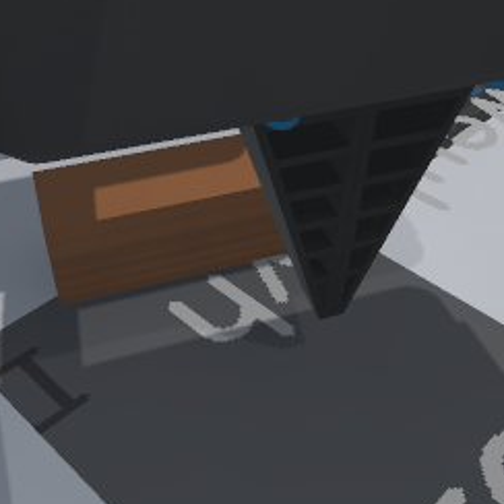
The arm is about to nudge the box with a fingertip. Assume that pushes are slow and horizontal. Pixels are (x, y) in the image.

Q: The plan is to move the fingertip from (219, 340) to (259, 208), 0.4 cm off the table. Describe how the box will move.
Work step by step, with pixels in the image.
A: In the image, it goes mostly up.
The center of mass is at (169, 212). Projected to the push's height, it's at (172, 235).
The push's line passes right of the center of mass.
Pushing up, right of the center of mass, turns it counterclockwise.
Answer: It slides, and turns counterclockwise by about 35° (seen from above).
